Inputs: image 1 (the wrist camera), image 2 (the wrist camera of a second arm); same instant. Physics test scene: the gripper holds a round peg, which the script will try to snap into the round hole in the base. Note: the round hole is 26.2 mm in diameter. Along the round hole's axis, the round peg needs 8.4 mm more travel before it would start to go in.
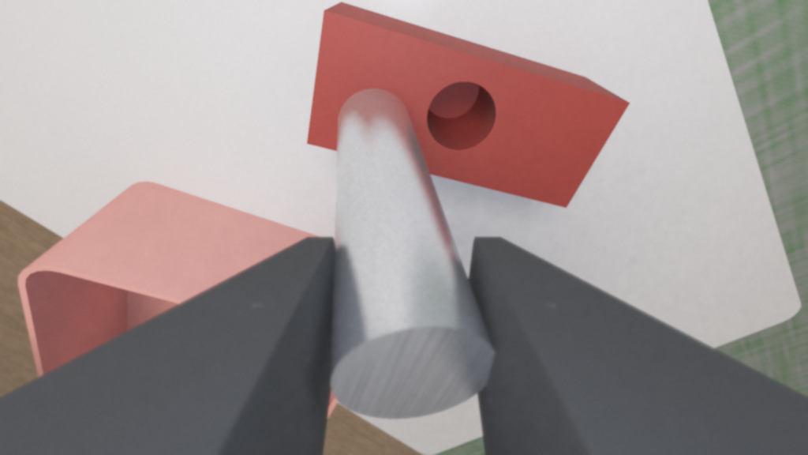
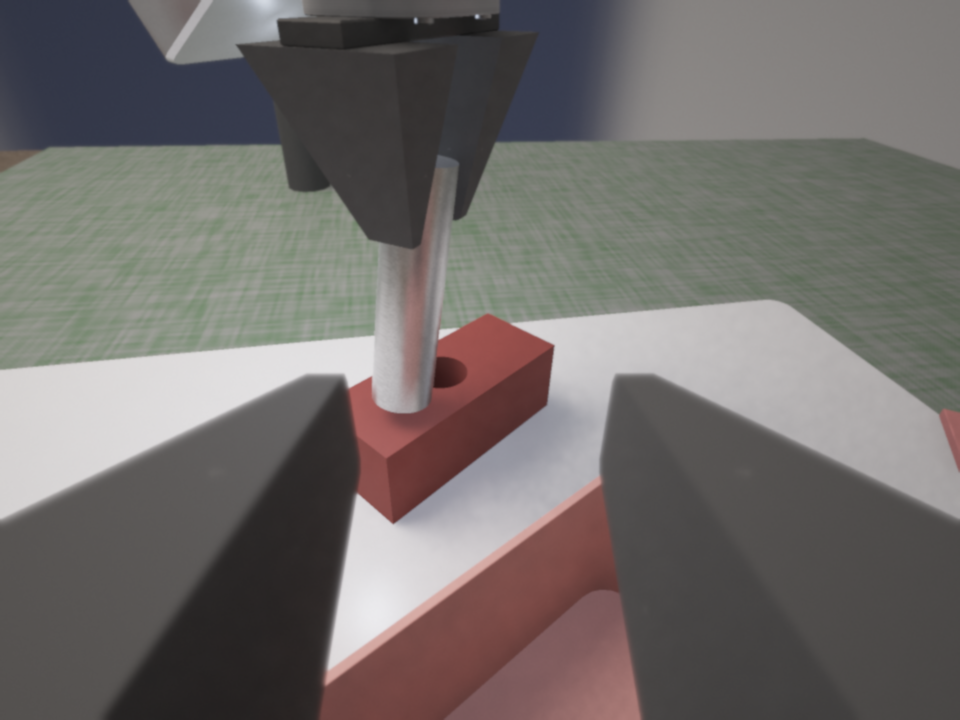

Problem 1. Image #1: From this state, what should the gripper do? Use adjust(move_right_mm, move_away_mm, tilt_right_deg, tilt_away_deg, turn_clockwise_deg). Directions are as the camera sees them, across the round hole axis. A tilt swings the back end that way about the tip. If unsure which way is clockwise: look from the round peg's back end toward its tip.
adjust(32.3, 4.0, -7, -5, 0)
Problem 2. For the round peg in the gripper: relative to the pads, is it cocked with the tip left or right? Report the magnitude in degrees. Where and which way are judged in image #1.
7 degrees left
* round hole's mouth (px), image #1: (461, 117)
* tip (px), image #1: (374, 124)
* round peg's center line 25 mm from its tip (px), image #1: (379, 157)
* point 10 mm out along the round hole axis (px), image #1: (464, 126)
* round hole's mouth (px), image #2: (440, 371)
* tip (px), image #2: (402, 395)
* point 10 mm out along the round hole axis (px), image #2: (440, 355)
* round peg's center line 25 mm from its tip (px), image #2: (406, 345)
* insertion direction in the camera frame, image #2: [-0.03, 0.82, 0.58]
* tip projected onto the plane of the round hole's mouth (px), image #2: (403, 410)
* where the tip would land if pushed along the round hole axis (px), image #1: (375, 117)
